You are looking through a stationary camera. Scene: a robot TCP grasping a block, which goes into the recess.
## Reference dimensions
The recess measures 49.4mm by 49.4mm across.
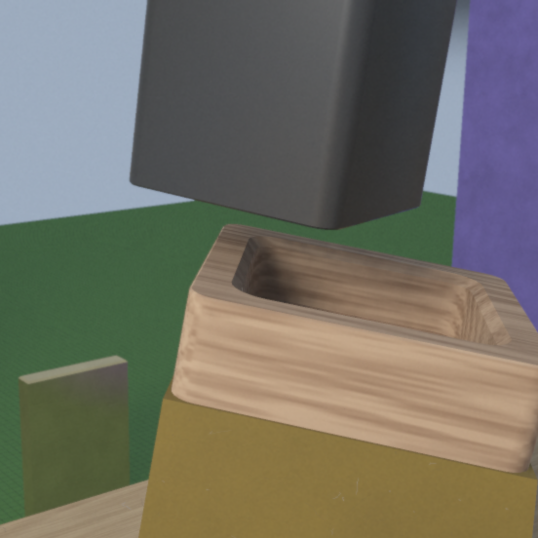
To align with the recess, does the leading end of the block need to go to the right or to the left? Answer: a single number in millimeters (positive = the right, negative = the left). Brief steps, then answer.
Tip at (278, 194), recess at (366, 284)
Gap along the axis ≈ 13.8 mm
Pushed straight in, it lands at (265, 257)
Its miss has a component of 104.4 px to the left
Scale that way ≈ 4.77 px/mm
Offset = 104.4 / 4.77 = 21.9 mm
Final answer: 21.9
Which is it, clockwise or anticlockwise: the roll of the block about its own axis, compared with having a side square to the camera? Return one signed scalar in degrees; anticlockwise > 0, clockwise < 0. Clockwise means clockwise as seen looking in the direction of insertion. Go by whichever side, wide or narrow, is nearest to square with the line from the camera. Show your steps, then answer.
Across its tip, its midline runs from (184, 174) to (383, 218)
Square to the camera, that would run from (166, 180) to (392, 209)
So it's rolled about 27° clockwise
Final answer: -27
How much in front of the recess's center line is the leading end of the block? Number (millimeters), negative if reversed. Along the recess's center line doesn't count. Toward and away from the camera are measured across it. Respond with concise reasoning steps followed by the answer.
Tip at (278, 194), recess at (366, 284)
Gap along the axis ≈ 13.8 mm
Pushed straight in, it lands at (265, 257)
Its miss has a component of 5.3 px away from the viewer
Scale that way ≈ 1.13 px/mm
Offset = 5.3 / 1.13 = 4.7 mm
Final answer: -4.7
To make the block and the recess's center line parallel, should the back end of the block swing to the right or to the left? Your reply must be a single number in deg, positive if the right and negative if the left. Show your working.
Tip at (278, 194)
30 mm back along its center line: (298, 49)
If it were straight, that would be at (307, 51)
The difference has a component of 8.5 px to the left
At about 4.94 px/mm, that's 8.5 / 4.94 = 1.7 mm
Its back end leans asin(1.7 / 30) = 3° that way, so its tip points to the right
Final answer: 3
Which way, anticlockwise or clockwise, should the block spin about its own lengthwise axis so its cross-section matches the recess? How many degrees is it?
Anticlockwise, 25°
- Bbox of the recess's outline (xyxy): [239, 236, 504, 345]
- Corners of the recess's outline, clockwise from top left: (259, 236), (471, 278), (504, 345), (239, 290)
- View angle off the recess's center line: 76°
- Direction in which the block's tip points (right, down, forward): [-0.11, 0.95, 0.27]
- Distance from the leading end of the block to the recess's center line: 22.4 mm
